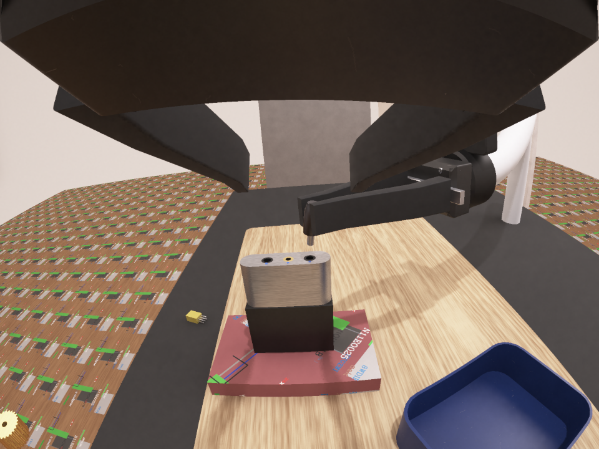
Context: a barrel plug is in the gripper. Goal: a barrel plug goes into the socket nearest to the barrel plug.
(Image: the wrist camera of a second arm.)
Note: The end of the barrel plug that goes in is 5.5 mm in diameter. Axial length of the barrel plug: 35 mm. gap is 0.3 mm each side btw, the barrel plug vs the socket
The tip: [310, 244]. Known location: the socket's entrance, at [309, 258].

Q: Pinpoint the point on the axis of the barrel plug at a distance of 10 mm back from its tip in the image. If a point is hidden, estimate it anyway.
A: [311, 233]

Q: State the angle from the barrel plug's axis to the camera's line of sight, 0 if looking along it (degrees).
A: 58°

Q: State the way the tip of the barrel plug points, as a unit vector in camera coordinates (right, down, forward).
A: [-0.03, 0.88, 0.47]

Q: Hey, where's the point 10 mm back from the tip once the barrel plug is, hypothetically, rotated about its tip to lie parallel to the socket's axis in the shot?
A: [309, 232]

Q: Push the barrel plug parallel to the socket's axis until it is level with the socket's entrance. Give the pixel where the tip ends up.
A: [311, 259]

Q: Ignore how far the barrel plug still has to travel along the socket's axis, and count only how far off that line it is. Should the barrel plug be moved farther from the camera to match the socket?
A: Yes

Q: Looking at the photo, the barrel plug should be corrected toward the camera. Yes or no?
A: No

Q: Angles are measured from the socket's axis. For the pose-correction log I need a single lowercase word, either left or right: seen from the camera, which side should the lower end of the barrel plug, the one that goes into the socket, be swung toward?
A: right
